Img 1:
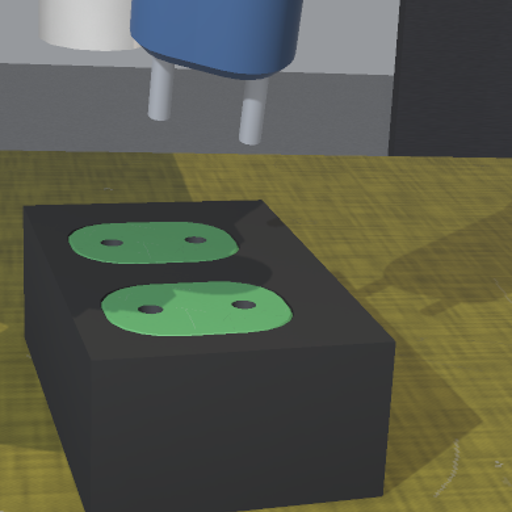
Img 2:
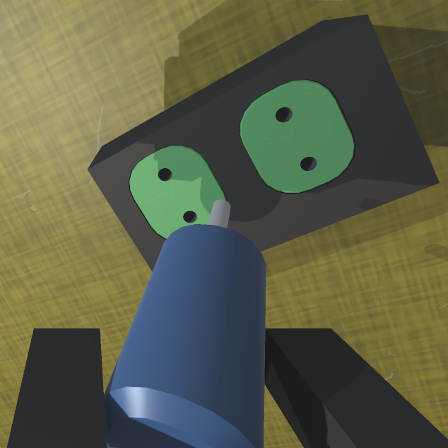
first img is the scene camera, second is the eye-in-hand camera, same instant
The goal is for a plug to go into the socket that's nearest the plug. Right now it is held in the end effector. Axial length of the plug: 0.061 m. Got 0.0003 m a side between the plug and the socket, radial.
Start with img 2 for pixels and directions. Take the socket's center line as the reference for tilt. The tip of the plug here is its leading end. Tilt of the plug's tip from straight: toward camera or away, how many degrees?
Toward, 5°

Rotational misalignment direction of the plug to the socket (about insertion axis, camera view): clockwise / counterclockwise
clockwise

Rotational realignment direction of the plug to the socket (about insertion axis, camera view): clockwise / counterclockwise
counterclockwise

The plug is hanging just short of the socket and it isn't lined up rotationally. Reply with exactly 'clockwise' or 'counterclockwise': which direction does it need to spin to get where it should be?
counterclockwise

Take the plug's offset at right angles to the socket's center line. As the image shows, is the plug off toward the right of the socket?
Yes

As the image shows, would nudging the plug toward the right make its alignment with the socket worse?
Yes

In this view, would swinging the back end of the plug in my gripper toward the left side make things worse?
Yes

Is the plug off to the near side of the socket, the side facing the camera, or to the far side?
near

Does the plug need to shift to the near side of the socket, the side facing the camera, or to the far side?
far

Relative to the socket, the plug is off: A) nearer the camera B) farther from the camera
A
